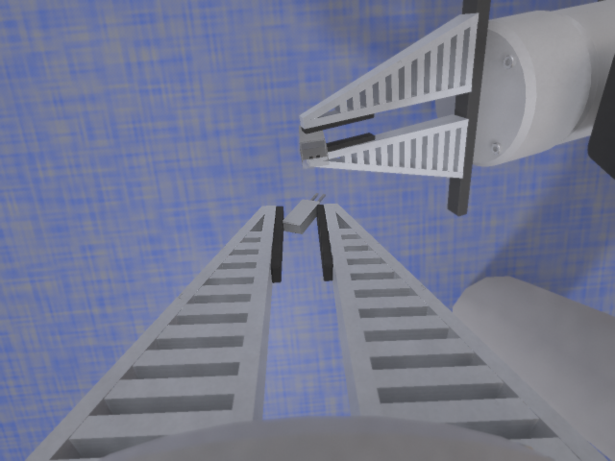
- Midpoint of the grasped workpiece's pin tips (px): (321, 194)
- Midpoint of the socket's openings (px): (314, 157)
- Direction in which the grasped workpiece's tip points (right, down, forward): [0.42, -0.53, 0.74]
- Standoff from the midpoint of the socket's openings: 1.42 cm
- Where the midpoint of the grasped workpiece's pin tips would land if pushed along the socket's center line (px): (318, 177)
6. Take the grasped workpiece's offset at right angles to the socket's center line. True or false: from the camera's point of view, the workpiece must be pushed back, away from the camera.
False
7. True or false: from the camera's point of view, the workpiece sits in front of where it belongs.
False
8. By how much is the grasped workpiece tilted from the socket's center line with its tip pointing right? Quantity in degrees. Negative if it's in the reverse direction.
+27
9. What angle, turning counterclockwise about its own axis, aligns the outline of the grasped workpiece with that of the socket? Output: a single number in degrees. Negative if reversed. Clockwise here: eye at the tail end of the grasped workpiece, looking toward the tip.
+3
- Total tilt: 27°
